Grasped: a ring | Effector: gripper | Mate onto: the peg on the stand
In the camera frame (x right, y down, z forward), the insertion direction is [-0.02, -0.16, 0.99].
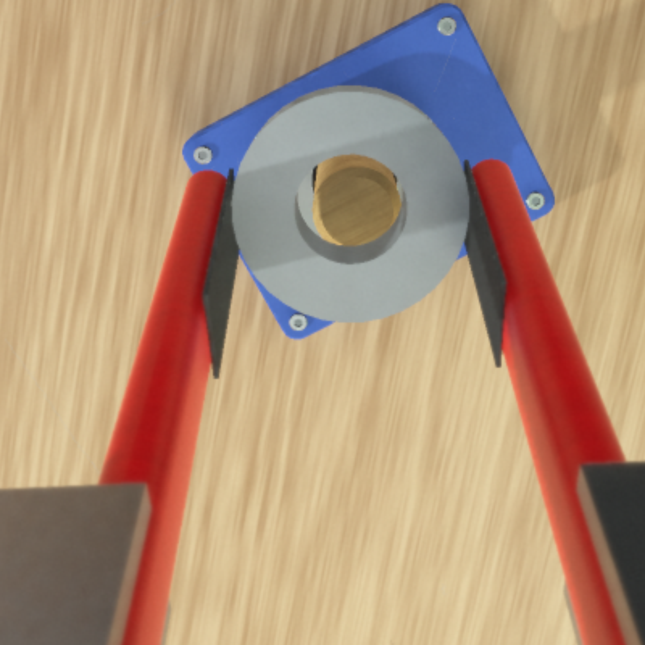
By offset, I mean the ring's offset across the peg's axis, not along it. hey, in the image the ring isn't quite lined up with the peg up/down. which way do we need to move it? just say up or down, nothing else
down
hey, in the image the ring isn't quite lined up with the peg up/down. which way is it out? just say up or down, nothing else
up
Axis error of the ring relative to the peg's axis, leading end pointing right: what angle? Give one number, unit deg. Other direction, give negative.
0.0
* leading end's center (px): (349, 195)
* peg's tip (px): (357, 212)
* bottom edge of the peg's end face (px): (357, 247)
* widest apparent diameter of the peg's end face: 72 px
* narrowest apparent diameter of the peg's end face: 70 px
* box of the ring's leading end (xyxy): [239, 85, 460, 300]
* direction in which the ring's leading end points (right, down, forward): [-0.02, -0.16, 0.99]
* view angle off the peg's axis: 14.8 degrees
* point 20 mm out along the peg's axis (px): (359, 239)
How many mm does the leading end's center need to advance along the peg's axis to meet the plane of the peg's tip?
Hard to tell from nearly end-on: about 0 to 11 mm. A look from the side would settle it.
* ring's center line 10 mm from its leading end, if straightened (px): (350, 207)
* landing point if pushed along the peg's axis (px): (349, 187)
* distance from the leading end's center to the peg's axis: 5.9 mm
